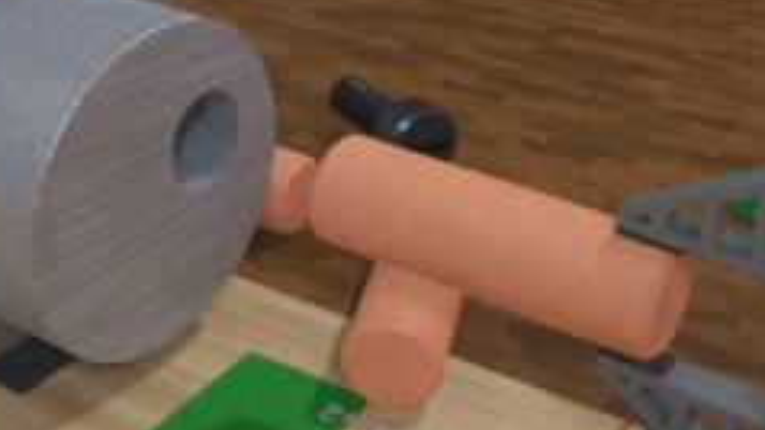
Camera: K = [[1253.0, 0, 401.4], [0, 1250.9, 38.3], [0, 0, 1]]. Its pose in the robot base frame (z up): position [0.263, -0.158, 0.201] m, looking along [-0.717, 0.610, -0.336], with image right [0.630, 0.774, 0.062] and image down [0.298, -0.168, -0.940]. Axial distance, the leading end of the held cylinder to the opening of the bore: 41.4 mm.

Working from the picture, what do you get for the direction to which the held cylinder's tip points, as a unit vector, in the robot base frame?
[-0.95, -0.32, 0.00]
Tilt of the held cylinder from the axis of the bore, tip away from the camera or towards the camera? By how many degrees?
Away, 0.1 deg
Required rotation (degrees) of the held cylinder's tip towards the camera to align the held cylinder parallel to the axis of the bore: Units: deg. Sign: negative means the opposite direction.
+0.1
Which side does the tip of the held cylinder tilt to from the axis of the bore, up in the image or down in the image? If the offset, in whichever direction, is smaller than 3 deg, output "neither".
neither
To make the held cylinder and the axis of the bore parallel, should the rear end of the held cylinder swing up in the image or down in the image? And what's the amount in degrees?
Up, 0.1 deg
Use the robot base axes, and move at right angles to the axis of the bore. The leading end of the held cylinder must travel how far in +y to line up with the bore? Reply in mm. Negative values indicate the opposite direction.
-0.1
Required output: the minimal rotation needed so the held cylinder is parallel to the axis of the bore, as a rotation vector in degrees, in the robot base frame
[0, 0, 0]
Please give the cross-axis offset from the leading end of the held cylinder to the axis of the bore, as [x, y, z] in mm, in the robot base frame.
[0.0, -0.1, 0.0]
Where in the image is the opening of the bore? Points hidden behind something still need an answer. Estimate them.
[206, 140]
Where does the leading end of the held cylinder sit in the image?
[336, 185]
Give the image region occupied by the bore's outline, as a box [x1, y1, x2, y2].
[171, 89, 239, 190]
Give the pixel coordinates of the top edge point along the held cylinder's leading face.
[352, 140]
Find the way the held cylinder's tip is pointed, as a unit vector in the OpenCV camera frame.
[-0.84, -0.23, 0.49]
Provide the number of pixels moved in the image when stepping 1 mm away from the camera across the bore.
2.3
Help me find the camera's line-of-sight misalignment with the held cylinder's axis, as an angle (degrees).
60.0 deg
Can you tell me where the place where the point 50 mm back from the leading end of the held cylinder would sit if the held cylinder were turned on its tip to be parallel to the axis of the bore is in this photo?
[517, 248]
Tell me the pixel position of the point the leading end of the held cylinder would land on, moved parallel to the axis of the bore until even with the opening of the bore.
[207, 140]
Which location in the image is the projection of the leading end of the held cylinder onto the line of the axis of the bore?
[336, 185]
